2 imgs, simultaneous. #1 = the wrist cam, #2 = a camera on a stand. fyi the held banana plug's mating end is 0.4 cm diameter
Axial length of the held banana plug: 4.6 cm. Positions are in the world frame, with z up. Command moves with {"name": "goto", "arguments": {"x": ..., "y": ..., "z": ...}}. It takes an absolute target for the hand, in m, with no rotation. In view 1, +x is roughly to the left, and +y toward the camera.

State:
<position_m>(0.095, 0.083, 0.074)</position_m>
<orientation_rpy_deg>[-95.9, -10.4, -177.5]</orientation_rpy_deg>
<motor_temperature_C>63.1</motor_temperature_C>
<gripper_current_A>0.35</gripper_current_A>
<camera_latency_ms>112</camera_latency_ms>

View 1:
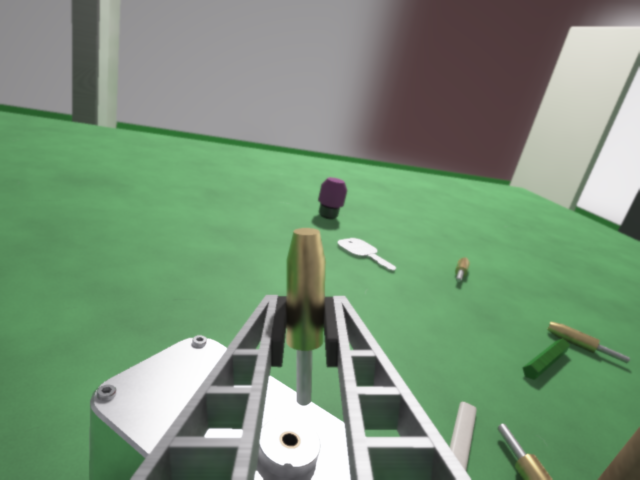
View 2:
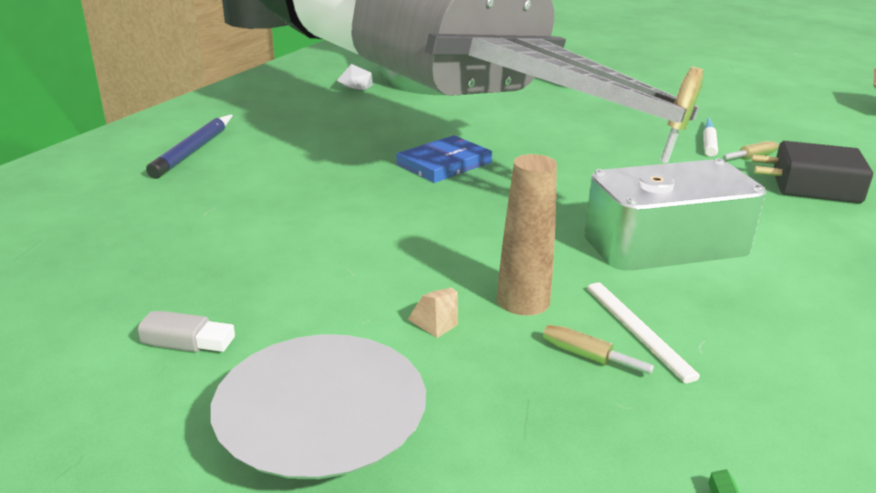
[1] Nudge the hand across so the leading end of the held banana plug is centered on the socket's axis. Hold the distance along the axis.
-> {"name": "goto", "arguments": {"x": 0.096, "y": 0.086, "z": 0.074}}
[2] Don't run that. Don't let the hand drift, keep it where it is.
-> {"name": "goto", "arguments": {"x": 0.095, "y": 0.083, "z": 0.074}}
